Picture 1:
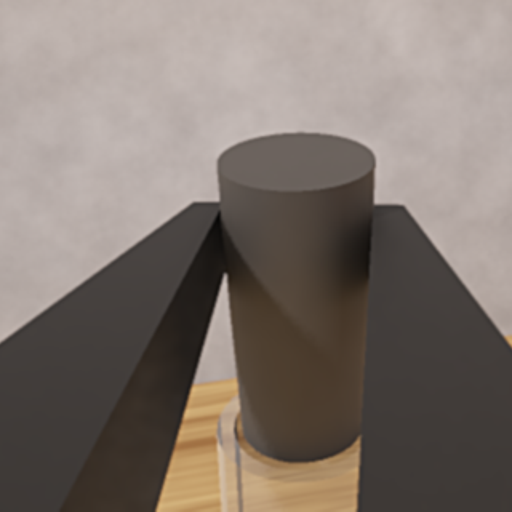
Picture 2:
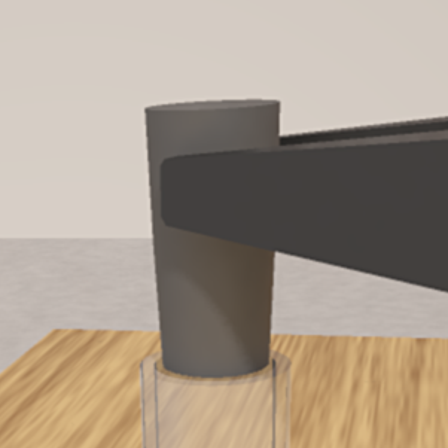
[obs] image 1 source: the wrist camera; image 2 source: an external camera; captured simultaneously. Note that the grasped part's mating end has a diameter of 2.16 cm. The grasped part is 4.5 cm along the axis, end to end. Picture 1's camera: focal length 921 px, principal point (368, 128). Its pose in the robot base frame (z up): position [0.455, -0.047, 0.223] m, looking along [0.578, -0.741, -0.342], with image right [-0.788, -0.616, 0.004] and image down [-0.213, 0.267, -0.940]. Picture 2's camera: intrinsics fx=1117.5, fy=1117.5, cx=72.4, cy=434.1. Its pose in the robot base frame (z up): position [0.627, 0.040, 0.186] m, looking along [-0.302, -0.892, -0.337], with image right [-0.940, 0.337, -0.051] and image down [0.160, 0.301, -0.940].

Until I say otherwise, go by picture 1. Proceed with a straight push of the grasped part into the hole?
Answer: Yes. It's lined up and straight, so slide it straight in.
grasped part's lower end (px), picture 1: (303, 422)
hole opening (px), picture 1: (303, 422)
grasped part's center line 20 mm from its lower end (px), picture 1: (300, 313)
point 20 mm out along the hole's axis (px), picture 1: (300, 314)
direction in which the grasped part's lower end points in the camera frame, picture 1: [0.00, 0.94, 0.34]
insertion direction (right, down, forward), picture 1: [0.00, 0.94, 0.34]
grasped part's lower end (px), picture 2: (215, 362)
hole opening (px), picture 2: (214, 363)
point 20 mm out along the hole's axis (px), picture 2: (213, 254)
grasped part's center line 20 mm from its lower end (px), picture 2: (214, 253)
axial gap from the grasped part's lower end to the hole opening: 0.0002 m
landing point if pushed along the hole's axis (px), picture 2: (215, 363)
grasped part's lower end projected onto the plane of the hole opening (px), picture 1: (303, 423)
